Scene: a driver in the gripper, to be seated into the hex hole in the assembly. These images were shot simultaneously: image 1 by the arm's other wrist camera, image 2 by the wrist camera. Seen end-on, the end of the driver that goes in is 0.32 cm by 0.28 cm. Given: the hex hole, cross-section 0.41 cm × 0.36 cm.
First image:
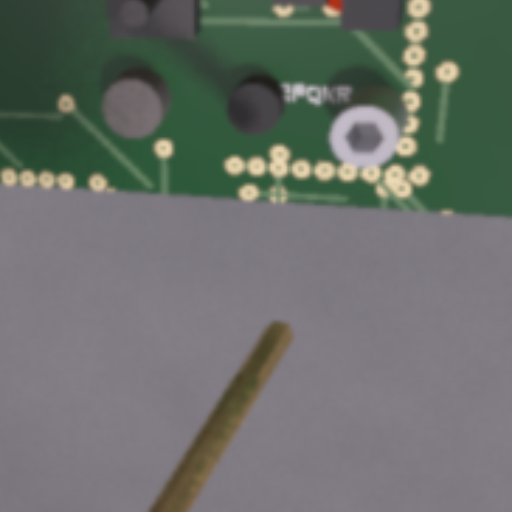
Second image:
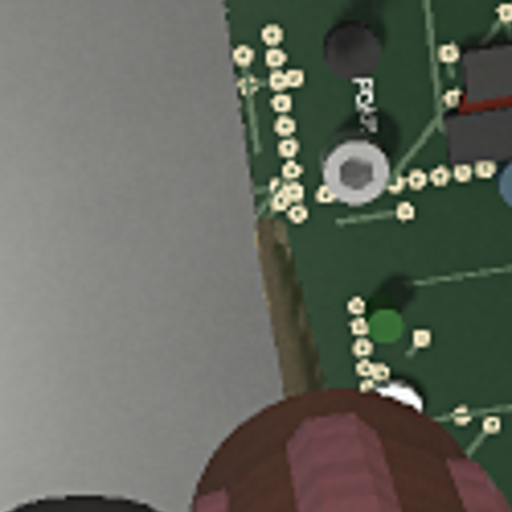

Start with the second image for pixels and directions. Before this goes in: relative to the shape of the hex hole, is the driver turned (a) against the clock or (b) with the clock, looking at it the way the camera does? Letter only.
b

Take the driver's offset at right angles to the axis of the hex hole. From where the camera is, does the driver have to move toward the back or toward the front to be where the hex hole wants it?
back

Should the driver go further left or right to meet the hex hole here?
right

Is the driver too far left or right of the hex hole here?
left

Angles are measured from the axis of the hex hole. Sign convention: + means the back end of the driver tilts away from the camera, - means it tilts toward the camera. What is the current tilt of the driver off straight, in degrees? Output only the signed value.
-3
